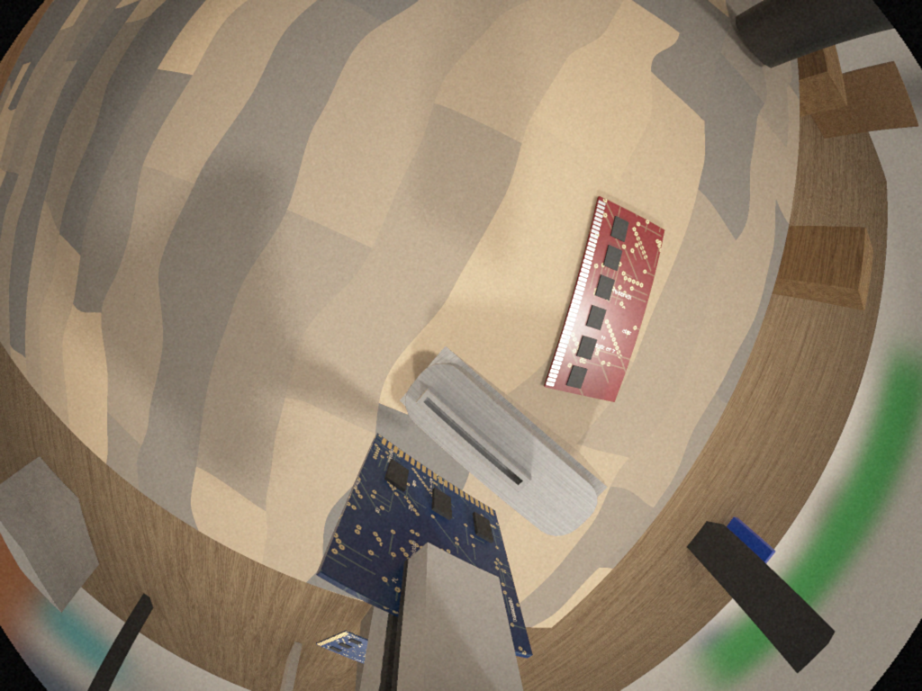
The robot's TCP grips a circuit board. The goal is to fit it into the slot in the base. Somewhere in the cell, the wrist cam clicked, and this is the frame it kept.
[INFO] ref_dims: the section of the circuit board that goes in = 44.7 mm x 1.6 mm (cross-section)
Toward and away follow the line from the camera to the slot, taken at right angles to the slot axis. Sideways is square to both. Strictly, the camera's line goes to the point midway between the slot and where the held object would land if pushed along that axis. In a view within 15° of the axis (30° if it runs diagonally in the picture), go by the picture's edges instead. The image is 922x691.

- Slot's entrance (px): [473, 442]
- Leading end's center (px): [437, 477]
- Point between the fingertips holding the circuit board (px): [437, 580]
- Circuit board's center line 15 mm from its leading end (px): [437, 506]
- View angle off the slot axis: 17°
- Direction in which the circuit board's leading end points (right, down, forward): [-0.05, -0.15, 0.99]
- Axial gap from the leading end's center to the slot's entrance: 21.8 mm
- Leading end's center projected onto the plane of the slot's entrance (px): [452, 456]
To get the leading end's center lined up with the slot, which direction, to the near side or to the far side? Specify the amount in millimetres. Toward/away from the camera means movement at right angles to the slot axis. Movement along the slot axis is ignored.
8.8 mm to the near side
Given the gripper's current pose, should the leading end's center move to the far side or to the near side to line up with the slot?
Near side
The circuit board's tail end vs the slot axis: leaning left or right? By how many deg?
17° right
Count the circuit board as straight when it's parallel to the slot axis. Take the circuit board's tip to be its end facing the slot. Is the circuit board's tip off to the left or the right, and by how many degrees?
The left, 17°
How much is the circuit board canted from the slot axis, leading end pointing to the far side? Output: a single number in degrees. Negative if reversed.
-2
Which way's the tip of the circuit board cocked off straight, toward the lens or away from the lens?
Toward
